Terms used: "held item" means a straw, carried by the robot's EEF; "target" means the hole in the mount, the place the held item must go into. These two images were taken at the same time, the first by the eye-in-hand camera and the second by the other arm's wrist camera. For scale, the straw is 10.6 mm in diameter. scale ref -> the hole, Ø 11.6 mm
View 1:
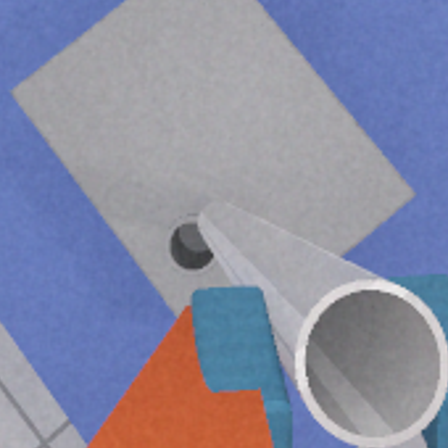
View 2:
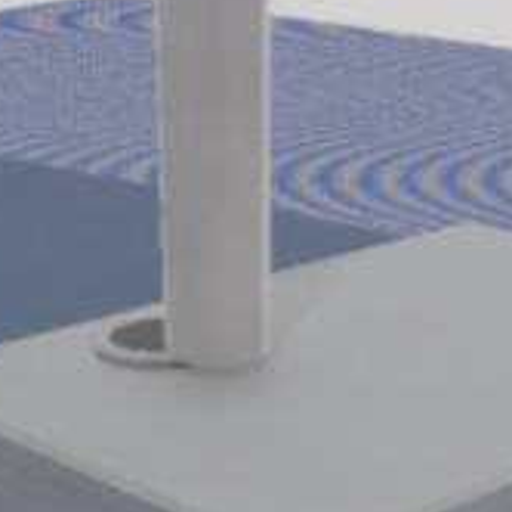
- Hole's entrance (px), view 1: (192, 246)
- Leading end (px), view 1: (219, 223)
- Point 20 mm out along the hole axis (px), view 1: (187, 259)
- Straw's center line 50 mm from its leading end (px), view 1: (237, 239)
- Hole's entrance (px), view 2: (164, 334)
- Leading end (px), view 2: (217, 345)
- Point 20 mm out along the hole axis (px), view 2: (147, 149)
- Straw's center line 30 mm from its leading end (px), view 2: (213, 63)
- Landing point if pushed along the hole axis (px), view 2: (218, 352)
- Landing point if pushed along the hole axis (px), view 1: (219, 222)
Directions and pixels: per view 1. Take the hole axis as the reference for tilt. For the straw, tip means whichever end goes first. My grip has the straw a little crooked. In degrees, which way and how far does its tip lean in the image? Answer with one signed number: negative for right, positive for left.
6°
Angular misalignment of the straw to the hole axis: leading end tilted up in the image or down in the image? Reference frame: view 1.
Down
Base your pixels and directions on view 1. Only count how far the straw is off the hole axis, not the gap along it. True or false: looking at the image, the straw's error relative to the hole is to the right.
True
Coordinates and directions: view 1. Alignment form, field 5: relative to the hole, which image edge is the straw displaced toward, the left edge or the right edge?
Right edge
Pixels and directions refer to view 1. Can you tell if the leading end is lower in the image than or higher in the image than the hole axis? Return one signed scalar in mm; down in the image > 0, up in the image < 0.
-6
